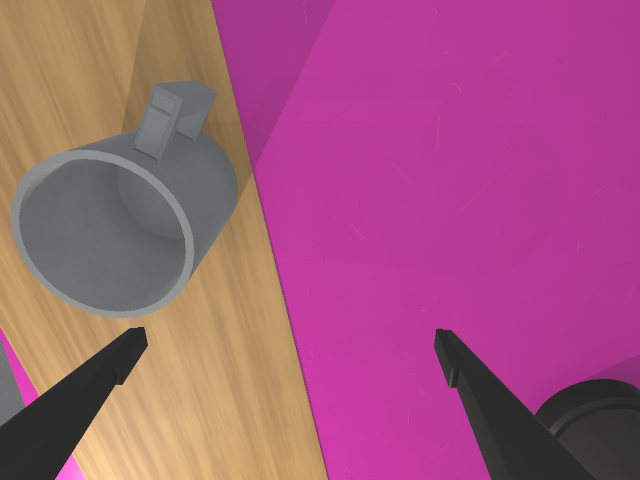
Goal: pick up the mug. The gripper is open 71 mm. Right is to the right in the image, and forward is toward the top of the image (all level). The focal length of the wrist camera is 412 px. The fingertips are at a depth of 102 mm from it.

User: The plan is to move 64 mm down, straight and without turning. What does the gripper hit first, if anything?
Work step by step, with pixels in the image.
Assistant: Path of the gripper's tip: (289, 336) to (304, 237)
Height above the table: 158 mm to 94 mm
Nothing is in the way.
Answer: Nothing

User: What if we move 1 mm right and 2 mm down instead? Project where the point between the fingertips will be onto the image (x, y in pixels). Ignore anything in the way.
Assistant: (293, 332)

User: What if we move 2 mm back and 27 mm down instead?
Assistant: (297, 290)
